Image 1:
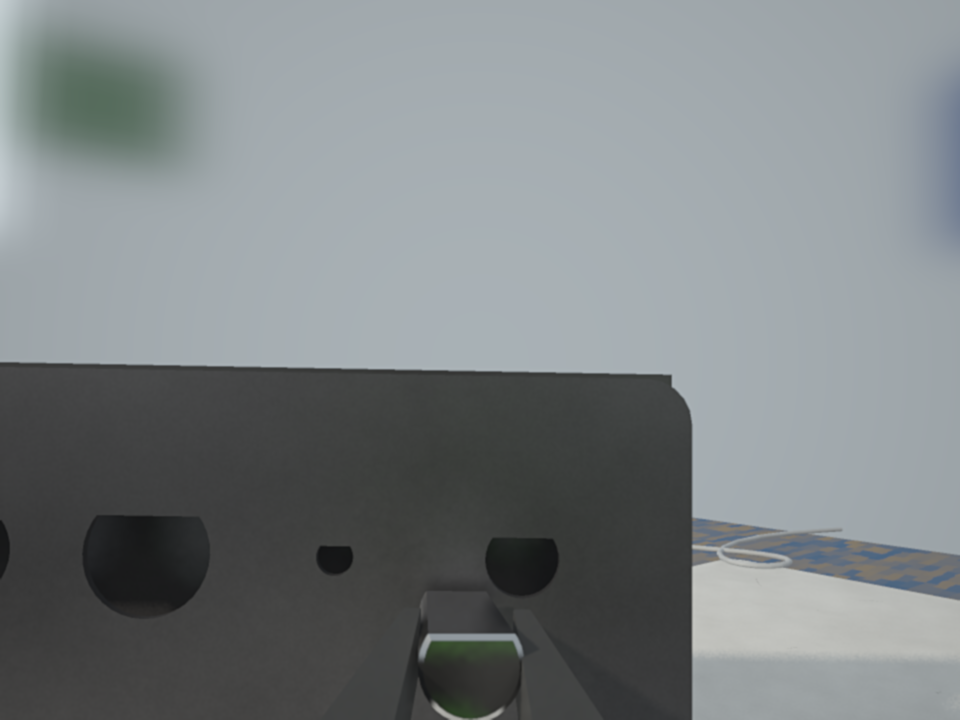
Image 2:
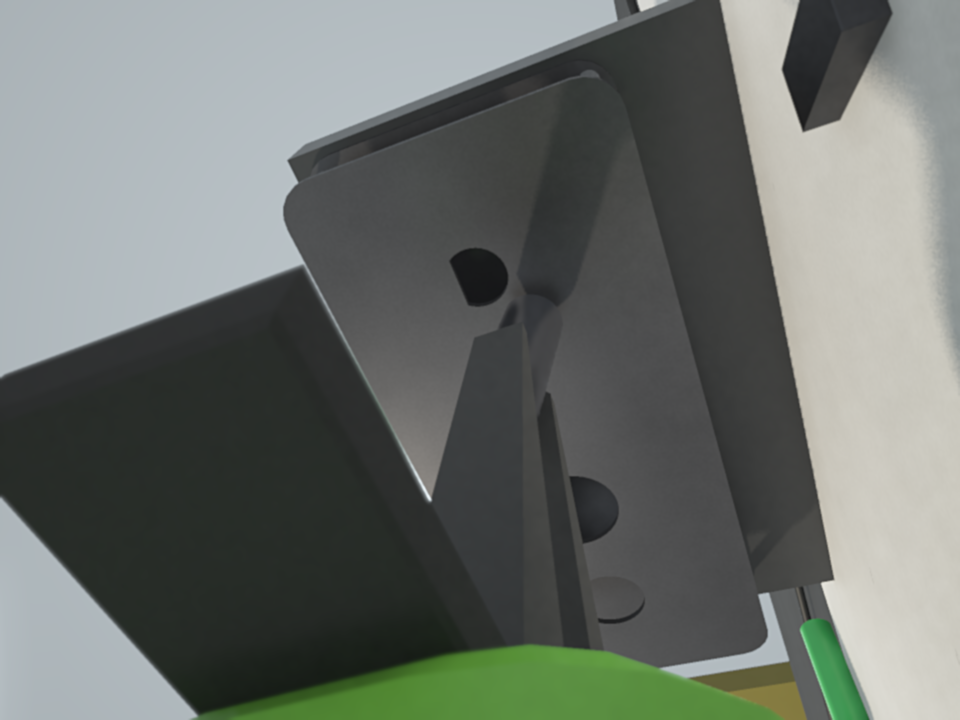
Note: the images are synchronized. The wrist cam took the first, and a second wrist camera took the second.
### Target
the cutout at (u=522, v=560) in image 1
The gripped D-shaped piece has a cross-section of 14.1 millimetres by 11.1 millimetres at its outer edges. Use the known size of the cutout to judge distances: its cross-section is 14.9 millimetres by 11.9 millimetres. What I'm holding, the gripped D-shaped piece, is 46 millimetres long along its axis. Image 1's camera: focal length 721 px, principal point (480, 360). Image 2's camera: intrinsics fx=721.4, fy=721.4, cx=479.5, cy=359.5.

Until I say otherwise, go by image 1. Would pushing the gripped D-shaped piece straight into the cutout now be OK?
No. Tilt the gripped D-shaped piece's rear end 4 deg left and 7 deg down in the image, pivoting on its tip. Shift the gripped D-shaped piece 13 mm right and 9 mm up in the image. Then push it straight in.
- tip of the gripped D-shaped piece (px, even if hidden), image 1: (455, 612)
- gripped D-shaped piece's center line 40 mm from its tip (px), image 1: (469, 657)
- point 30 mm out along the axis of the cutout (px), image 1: (535, 600)
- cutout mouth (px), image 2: (476, 277)
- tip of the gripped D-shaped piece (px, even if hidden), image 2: (532, 321)
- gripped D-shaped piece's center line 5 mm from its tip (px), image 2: (529, 330)
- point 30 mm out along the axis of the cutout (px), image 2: (463, 341)
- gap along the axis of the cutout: 4 mm
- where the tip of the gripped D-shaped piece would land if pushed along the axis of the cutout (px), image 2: (533, 313)
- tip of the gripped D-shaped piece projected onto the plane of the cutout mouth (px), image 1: (456, 607)
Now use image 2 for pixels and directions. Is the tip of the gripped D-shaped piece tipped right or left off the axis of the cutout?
right
